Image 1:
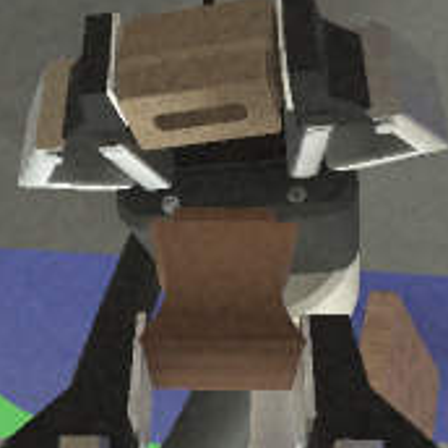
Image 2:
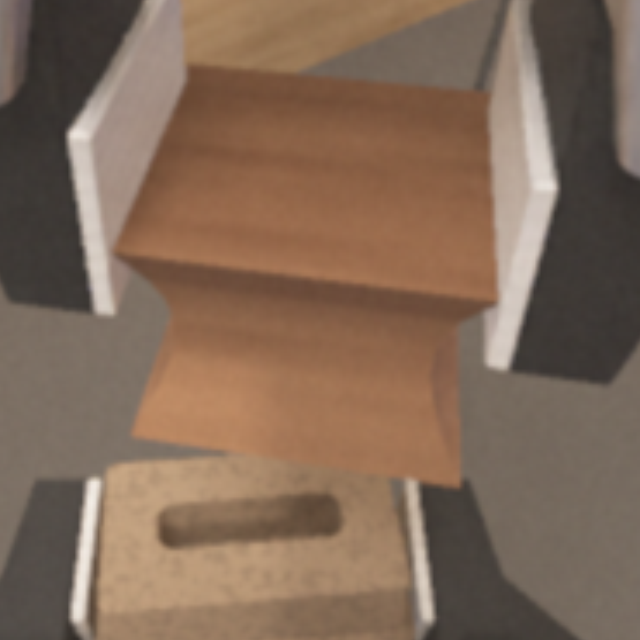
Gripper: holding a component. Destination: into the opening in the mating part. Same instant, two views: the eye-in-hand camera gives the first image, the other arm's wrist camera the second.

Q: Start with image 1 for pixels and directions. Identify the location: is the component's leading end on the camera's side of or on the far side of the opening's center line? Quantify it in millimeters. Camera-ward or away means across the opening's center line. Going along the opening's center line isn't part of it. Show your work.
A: Image 1: leading end at (224, 214), opening at (200, 117)
Image 2: leading end at (306, 403), opening at (250, 520)
Let g be the gap along the axis, d the offset away from image 1's camera, and s the offset to the right in image 1
s ≈ 5.9 mm
In image 1 it looks 18.0 mm out along the axis: 0.76 g + 0.65 d - 0.02 s = 18.0
In image 2 it looks 9.8 mm out along the axis: 0.53 g - 0.83 d - 0.21 s = 9.8
Solving: g = 22.8 mm, d = 1.2 mm
Answer: far side, 1.2 mm
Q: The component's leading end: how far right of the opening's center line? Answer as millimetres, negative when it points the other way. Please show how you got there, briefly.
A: Leading end at (224, 214), opening at (200, 117)
Gap along the axis ≈ 22.8 mm
Pushed straight in, it lands at (227, 122)
Its miss has a component of 27.7 px right
Scale that way ≈ 4.66 px/mm
Offset = 27.7 / 4.66 = 5.9 mm
Answer: 5.9
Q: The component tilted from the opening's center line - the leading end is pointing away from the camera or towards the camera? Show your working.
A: If it were straight, the component would be seen about 58° from end-on
It's seen about 59° from end-on
Its tail end leans 59 - 58 = 1° away from the camera, so its leading end points towards the camera
Answer: towards
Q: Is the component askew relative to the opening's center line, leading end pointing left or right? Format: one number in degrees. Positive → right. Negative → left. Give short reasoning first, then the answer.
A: Leading end at (224, 214)
20 mm back along its center line: (222, 316)
If it were straight, that would be at (220, 314)
The difference has a component of 2.6 px right
At about 5.8 px/mm, that's 2.6 / 5.8 = 0.4 mm
Its tail end leans asin(0.4 / 20) = 1° that way, so its leading end points left
Answer: -1
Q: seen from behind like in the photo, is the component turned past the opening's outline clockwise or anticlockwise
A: clockwise
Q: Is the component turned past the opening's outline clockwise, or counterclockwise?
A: clockwise
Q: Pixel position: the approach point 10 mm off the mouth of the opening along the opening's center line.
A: (197, 155)
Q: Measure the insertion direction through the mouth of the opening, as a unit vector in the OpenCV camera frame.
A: [0.03, -0.73, 0.68]
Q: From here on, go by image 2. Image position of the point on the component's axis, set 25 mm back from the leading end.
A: (318, 199)
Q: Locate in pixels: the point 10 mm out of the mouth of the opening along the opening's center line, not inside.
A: (248, 465)
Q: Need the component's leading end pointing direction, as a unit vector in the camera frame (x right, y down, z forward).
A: [0.00, 0.79, 0.61]
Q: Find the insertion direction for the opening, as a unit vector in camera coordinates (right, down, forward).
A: [0.01, 0.81, 0.59]
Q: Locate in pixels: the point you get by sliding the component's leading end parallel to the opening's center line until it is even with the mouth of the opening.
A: (301, 540)
